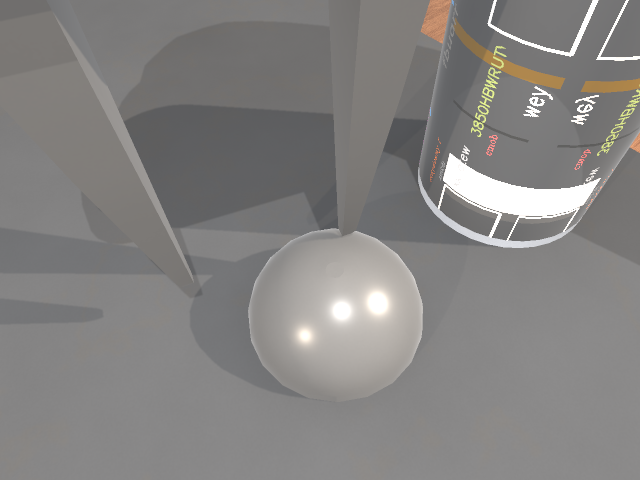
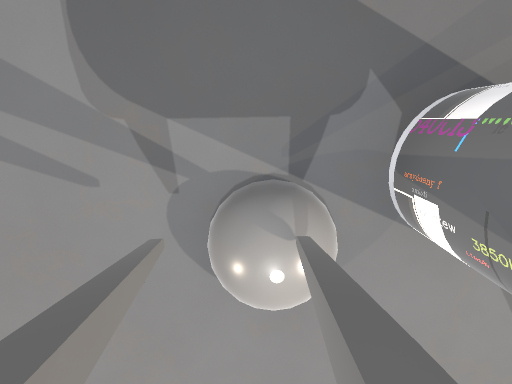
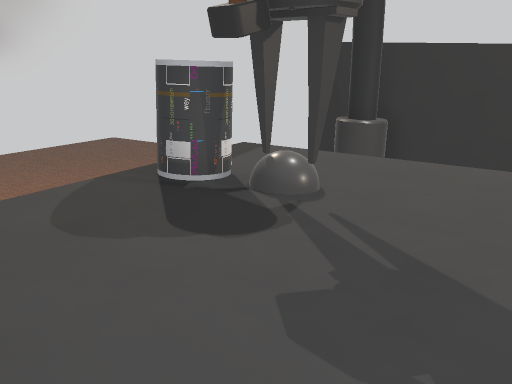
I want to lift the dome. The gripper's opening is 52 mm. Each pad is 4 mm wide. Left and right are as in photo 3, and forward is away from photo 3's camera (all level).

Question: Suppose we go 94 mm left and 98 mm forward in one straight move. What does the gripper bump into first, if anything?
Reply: The can
